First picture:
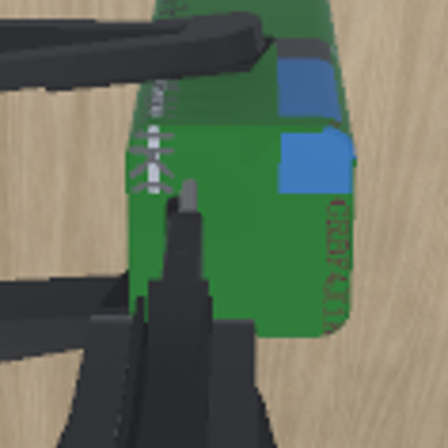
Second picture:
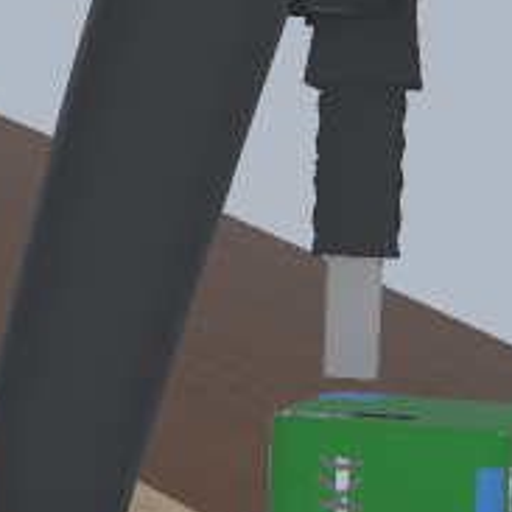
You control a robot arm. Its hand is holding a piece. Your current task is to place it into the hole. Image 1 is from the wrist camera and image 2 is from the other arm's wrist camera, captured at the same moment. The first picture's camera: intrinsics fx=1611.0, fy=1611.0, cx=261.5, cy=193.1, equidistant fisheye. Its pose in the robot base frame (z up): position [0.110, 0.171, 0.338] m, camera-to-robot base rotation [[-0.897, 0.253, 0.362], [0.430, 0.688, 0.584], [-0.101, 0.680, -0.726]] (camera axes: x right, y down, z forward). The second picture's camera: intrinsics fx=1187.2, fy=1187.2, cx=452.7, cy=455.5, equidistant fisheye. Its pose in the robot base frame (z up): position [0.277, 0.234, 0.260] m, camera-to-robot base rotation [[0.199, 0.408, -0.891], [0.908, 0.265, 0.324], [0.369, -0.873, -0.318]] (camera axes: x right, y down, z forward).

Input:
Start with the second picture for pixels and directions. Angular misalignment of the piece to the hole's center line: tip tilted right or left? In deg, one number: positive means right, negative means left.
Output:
0

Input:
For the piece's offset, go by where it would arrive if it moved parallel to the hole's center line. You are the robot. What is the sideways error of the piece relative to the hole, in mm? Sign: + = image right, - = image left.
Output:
-3.1 mm

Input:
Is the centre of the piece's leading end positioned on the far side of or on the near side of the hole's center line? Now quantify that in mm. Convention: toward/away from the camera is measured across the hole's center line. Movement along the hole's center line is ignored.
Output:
far side, 2.2 mm

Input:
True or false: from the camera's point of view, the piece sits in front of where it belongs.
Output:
False

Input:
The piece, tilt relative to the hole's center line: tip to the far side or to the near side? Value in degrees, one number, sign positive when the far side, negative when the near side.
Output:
0
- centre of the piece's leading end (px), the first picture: (190, 203)
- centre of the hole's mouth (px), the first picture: (177, 224)
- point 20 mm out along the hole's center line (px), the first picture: (168, 315)
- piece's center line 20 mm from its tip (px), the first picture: (182, 295)
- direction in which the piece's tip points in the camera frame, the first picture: [-0.01, -0.38, 0.92]
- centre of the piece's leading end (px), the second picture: (350, 377)
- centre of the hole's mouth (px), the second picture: (382, 416)
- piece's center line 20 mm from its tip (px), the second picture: (359, 164)
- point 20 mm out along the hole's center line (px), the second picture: (391, 199)
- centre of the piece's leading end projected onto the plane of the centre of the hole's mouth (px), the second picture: (349, 411)
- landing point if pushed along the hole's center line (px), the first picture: (191, 190)
